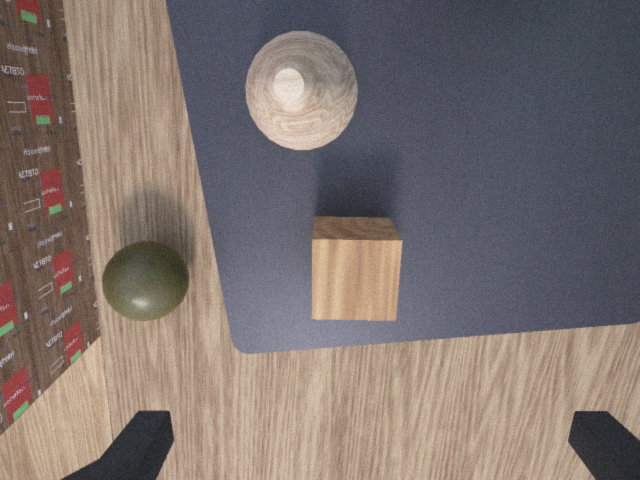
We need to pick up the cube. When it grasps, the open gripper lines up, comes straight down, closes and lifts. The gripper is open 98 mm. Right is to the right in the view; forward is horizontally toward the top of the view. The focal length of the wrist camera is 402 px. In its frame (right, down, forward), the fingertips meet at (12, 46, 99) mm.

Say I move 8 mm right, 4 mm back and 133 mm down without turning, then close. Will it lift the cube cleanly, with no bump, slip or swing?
Yes

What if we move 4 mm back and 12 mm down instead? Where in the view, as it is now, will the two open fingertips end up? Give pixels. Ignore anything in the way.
(189, 406) and (542, 406)

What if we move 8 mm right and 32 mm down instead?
(234, 351) and (539, 351)
